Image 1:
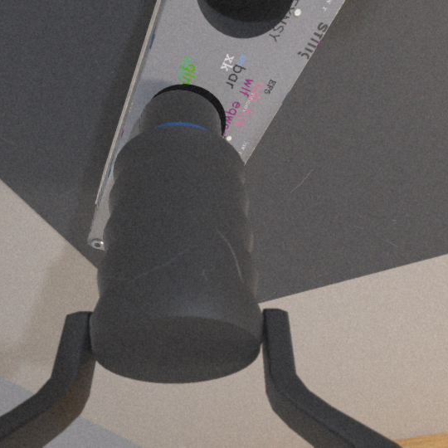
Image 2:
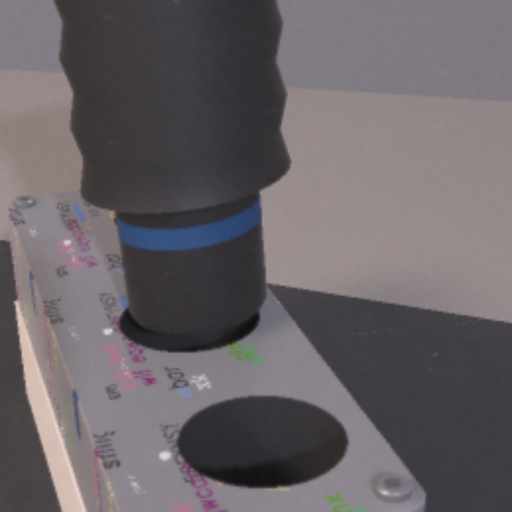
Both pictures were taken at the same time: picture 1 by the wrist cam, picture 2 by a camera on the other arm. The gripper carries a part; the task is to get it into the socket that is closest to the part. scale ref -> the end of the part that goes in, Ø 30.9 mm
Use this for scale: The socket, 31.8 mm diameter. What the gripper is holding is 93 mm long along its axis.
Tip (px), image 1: (180,124)
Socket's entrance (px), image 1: (185,122)
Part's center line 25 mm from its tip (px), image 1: (180,168)
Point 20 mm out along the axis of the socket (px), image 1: (184,152)
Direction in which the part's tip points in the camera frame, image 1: [-0.05, -0.78, 0.62]
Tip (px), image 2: (197,305)
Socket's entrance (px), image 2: (188,318)
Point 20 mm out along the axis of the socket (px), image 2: (185,236)
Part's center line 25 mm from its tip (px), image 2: (186,198)
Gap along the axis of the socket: 3 mm
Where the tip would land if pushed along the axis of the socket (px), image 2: (198,317)
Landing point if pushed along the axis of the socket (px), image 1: (180,119)

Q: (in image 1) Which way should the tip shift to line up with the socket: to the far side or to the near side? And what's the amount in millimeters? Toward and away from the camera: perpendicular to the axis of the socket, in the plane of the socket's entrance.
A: 1 mm to the far side

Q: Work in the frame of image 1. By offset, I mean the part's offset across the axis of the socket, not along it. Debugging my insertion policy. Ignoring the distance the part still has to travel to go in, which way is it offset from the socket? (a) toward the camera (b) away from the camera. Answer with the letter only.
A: a

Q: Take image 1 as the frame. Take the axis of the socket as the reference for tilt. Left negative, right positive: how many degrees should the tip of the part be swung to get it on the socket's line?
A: 2°

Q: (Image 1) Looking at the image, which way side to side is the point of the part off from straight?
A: Left

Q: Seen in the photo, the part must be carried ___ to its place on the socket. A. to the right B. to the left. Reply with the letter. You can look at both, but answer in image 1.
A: A

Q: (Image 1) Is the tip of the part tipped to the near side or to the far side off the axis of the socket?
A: Near side

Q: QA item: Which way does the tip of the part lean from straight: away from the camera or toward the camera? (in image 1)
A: The tip leans 4° toward the camera.

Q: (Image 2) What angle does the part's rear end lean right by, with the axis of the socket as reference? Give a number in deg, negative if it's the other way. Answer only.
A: -4

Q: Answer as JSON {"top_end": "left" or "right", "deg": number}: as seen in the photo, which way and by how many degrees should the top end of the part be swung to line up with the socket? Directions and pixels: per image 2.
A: {"top_end": "right", "deg": 4}

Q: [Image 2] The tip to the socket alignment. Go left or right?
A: Left

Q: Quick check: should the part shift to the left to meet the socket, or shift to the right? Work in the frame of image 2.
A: It should shift to the left.
